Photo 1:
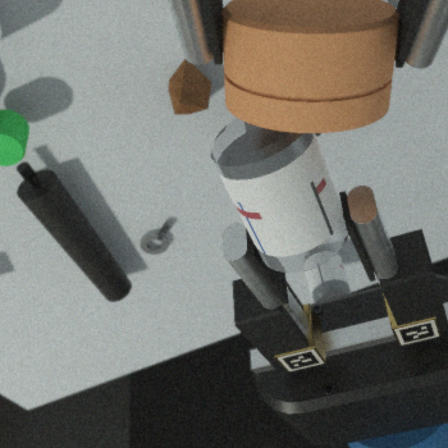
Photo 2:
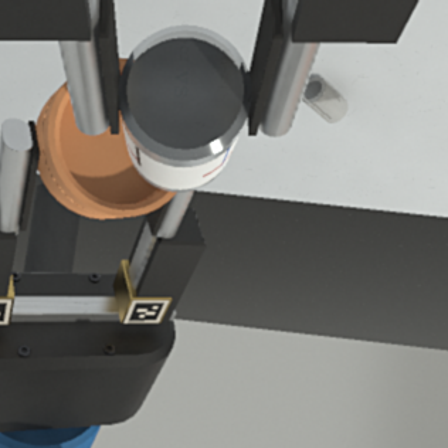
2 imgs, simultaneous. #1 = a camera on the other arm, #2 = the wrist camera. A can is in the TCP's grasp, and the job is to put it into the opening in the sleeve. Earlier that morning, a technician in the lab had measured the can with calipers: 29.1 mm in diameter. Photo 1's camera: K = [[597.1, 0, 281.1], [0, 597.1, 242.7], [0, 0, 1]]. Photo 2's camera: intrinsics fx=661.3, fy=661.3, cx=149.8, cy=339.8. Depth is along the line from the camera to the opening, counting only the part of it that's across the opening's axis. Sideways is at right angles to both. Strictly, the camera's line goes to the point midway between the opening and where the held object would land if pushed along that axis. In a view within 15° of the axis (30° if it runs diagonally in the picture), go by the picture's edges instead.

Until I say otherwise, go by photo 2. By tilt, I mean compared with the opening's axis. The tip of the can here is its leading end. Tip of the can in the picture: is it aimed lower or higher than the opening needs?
lower
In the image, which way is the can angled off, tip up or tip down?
Tip down
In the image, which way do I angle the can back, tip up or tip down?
Tip up
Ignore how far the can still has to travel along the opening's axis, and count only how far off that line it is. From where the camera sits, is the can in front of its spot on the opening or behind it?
behind
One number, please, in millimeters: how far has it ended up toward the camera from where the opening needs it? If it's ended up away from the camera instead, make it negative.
-12.2 mm
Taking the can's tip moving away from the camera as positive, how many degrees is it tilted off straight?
17°
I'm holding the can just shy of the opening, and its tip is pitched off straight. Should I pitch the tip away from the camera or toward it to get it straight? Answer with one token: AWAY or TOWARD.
TOWARD
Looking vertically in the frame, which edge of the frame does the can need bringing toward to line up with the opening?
The top edge
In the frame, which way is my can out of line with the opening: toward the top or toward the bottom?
bottom
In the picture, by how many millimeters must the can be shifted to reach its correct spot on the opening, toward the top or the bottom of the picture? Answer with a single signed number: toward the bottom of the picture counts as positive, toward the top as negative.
-6.2 mm
